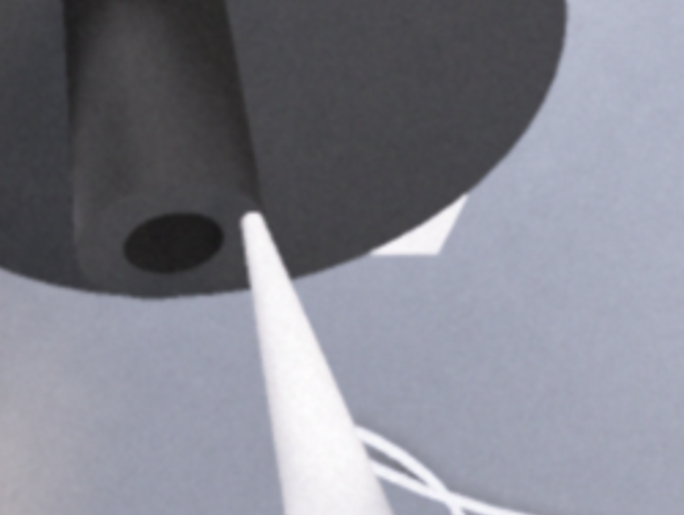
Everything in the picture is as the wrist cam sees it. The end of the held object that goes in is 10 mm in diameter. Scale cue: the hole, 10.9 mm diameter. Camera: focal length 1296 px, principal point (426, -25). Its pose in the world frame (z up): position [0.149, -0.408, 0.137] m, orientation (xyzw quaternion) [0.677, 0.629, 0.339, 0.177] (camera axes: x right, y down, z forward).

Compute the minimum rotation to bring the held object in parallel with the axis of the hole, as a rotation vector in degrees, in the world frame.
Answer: [5, 2, 0]
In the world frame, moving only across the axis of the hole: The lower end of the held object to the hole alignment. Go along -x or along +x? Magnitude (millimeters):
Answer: 9.4 mm +x
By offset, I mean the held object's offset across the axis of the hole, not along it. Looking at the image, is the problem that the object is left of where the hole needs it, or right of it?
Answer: It's right of it.
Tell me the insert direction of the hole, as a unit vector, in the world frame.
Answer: [0.00, 0.00, -1.00]
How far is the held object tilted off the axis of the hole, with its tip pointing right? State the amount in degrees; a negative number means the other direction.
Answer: -5
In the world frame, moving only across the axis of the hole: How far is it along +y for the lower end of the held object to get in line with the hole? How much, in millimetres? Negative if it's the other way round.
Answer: -8.3
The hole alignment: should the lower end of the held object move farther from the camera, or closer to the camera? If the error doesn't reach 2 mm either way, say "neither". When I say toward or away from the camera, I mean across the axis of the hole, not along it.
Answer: Farther
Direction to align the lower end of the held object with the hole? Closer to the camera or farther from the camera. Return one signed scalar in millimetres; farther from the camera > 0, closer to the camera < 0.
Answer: 9.4
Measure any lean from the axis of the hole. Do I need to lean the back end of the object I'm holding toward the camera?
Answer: No.
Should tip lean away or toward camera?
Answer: toward
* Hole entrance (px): (174, 243)
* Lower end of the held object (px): (251, 219)
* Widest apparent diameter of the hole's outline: 102 px
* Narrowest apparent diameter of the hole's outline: 60 px
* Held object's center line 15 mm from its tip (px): (286, 340)
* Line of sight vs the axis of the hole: 54°
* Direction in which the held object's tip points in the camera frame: [-0.32, -0.63, 0.71]
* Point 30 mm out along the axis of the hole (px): (206, 505)
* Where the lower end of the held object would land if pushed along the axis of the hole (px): (243, 176)
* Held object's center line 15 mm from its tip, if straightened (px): (273, 346)
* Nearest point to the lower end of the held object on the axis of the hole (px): (179, 287)
